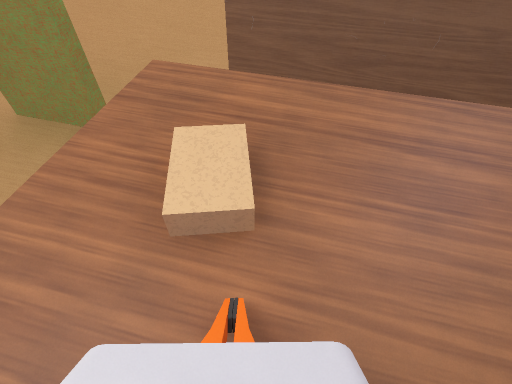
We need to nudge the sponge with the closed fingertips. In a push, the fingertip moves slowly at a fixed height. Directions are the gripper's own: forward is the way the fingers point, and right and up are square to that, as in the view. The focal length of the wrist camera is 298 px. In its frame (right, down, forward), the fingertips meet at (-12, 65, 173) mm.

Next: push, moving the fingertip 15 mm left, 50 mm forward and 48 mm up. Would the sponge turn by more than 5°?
No
